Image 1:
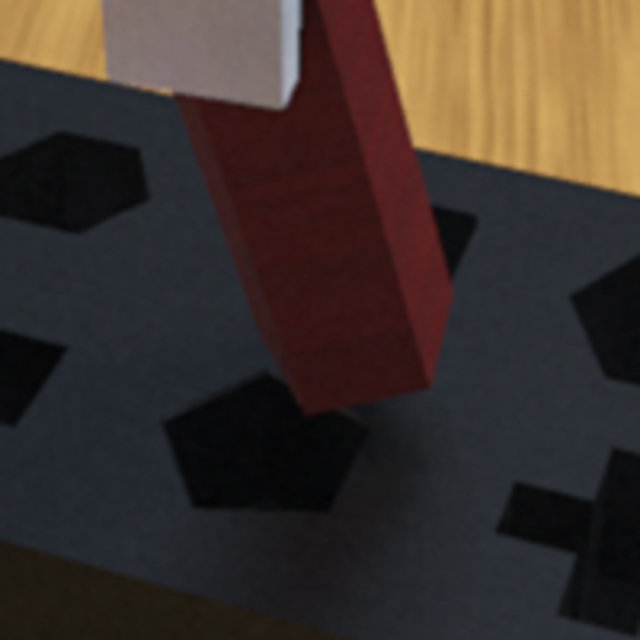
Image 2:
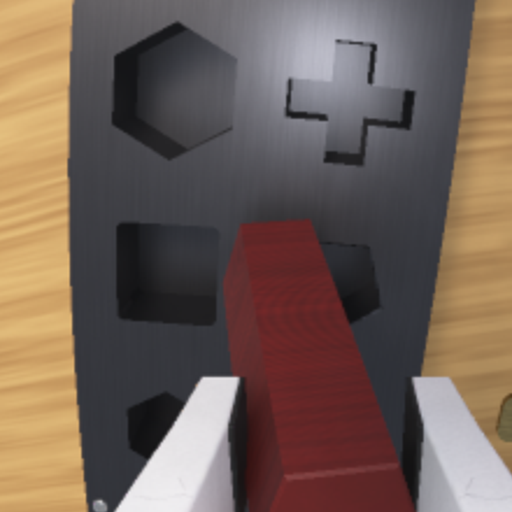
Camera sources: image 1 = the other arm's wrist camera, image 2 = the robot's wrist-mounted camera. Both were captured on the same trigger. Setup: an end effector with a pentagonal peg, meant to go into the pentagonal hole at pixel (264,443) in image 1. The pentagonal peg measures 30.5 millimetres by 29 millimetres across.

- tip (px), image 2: (275, 262)
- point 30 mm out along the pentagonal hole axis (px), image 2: (331, 324)
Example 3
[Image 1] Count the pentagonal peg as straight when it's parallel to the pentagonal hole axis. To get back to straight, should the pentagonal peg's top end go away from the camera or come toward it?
Away
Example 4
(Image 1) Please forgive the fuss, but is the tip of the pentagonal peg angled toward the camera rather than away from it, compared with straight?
No
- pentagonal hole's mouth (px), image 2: (330, 287)
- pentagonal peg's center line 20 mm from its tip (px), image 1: (331, 250)
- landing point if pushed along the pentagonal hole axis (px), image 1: (358, 389)
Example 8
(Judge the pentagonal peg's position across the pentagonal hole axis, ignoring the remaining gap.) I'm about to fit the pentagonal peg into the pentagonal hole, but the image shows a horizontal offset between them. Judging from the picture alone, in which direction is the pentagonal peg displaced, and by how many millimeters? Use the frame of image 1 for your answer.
Right, 14.1 mm.
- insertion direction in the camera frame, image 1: [-0.01, 0.83, 0.56]
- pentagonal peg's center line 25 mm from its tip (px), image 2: (287, 308)
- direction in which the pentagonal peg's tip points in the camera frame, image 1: [0.23, 0.74, 0.64]
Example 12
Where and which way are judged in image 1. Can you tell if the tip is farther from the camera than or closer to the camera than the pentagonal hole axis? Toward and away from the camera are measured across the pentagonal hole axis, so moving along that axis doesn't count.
farther
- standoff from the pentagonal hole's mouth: 9.9 mm
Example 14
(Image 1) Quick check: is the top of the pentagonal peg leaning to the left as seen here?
Yes.
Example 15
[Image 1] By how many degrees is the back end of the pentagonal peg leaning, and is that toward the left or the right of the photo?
13°, toward the left.
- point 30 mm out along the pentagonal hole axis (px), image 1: (265, 289)
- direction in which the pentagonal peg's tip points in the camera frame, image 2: [-0.17, -0.62, 0.77]
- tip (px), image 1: (360, 340)
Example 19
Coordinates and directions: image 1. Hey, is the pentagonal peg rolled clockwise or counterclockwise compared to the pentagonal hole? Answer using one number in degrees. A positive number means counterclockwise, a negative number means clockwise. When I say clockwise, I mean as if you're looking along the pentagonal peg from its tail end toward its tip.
5
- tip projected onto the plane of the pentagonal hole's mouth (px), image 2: (278, 252)
